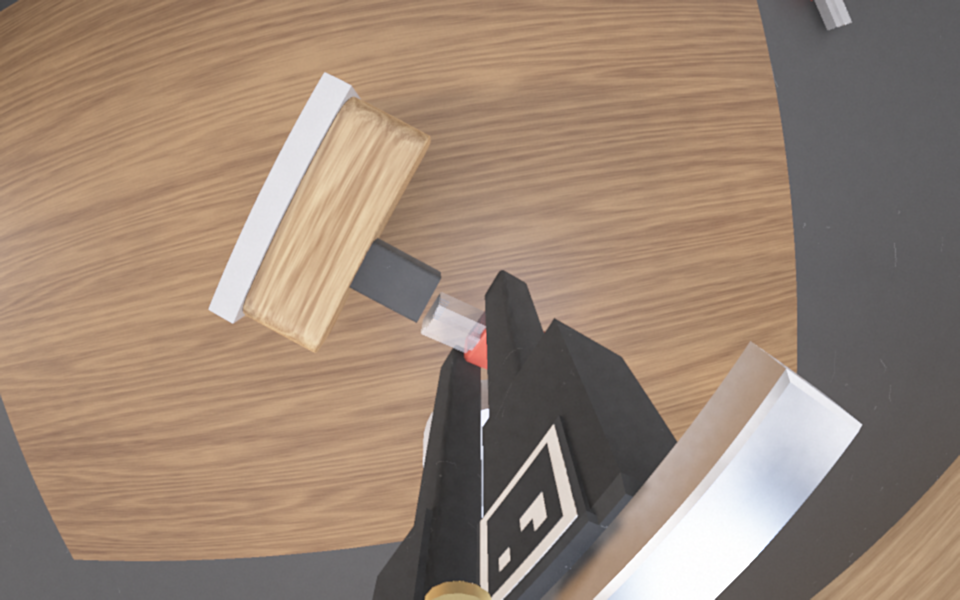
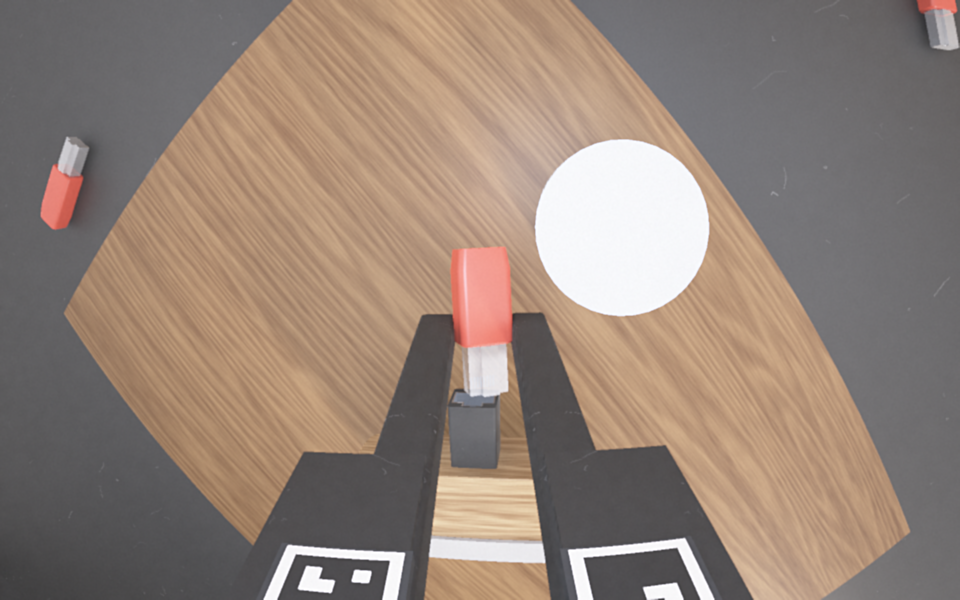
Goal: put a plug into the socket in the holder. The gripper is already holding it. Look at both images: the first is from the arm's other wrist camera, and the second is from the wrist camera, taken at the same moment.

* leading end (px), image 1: (430, 312)
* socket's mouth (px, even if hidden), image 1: (428, 296)
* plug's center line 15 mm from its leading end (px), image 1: (476, 333)
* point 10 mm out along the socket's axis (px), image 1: (459, 312)
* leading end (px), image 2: (486, 391)
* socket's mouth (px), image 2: (474, 397)
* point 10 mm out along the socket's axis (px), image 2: (473, 367)
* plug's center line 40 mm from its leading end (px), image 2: (479, 257)
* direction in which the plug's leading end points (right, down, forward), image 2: [0.05, 0.99, 0.10]
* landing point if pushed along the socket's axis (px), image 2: (486, 399)
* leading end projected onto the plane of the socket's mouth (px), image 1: (422, 308)

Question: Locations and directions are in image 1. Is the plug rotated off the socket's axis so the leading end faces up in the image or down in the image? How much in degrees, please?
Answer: down, 4°

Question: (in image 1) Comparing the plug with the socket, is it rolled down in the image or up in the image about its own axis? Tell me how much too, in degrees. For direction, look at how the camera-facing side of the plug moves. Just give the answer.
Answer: down, 24°

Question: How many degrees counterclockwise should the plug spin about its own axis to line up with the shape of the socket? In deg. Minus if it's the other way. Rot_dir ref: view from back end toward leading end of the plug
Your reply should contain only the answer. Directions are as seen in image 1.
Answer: -24

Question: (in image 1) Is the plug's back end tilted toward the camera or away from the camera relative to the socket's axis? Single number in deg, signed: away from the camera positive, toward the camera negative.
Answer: 7

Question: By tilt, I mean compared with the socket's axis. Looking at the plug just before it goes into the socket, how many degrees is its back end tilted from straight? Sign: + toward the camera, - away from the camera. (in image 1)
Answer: -7°

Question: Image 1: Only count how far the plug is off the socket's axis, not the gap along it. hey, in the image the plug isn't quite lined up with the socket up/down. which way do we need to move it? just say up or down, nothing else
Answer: up

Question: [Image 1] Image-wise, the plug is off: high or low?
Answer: Low

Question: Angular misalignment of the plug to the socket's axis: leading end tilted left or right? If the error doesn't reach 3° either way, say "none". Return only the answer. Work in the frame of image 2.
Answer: none
